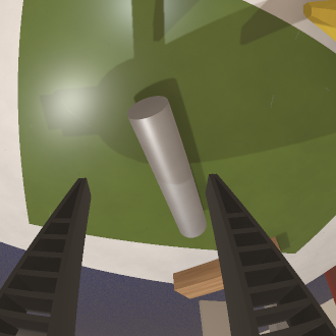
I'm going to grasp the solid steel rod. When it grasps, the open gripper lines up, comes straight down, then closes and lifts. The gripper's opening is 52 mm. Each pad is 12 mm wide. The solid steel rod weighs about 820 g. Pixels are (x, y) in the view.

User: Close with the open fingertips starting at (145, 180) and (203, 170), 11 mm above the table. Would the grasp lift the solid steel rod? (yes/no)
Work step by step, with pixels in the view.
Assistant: Way in: clear.
The fingers overlap it by 19 mm from their tips.
Width at the pads: 31 mm
Once gripped, the pads press on it about 10° from head-on.
Weight: about 820 g
Center of mass: (175, 179), 1 mm horizontally from the middle of where it's gripped
The pads can hold that.
Answer: yes
